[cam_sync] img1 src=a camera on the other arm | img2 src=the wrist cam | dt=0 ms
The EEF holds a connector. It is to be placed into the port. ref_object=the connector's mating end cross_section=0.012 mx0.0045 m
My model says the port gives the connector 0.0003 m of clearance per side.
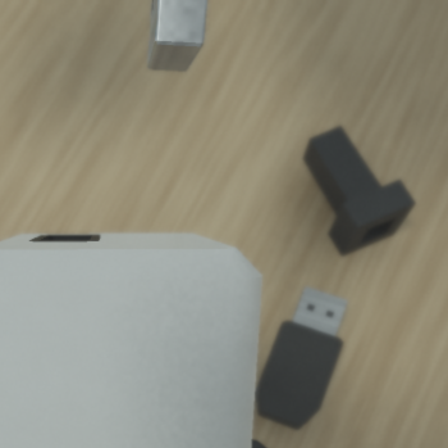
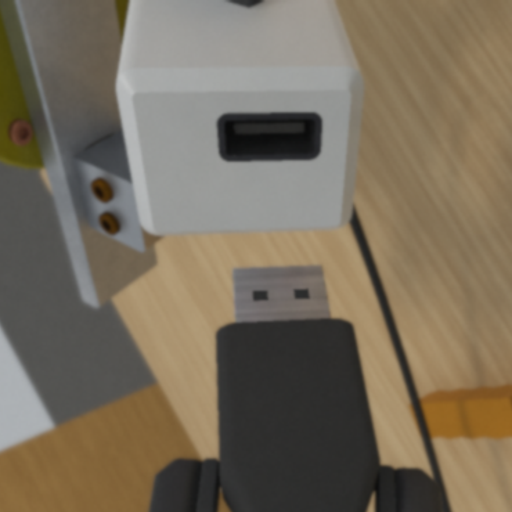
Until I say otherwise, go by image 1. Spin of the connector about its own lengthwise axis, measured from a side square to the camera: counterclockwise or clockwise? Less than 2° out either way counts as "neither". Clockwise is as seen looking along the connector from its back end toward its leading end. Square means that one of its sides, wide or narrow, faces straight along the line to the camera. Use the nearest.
counterclockwise
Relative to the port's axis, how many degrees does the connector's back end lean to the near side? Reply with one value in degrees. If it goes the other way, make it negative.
0.2
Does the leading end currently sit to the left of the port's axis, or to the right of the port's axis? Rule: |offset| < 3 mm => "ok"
right
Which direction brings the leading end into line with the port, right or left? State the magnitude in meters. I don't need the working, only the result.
left, 0.0109 m
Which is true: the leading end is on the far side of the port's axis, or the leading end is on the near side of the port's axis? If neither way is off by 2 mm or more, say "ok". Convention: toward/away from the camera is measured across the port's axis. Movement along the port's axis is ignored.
ok
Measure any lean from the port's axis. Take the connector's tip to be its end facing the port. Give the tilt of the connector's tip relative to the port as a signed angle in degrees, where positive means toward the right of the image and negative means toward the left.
-3.2°
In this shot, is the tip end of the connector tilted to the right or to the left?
It's tilted to the left.
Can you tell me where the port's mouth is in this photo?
(67, 237)
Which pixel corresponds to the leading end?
(172, 59)
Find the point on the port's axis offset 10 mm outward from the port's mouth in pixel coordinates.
(66, 138)
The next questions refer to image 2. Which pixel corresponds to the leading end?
(277, 278)
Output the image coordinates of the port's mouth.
(270, 137)
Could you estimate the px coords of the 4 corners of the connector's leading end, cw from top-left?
(232, 266), (322, 263), (320, 288), (233, 292)
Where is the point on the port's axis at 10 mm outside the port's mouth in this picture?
(275, 175)
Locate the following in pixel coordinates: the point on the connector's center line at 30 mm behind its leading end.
(298, 464)
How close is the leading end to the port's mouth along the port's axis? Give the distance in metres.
0.0173 m
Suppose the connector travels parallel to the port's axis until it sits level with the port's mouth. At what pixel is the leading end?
(268, 206)
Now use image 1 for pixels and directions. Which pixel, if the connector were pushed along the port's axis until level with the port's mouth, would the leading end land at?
(168, 237)
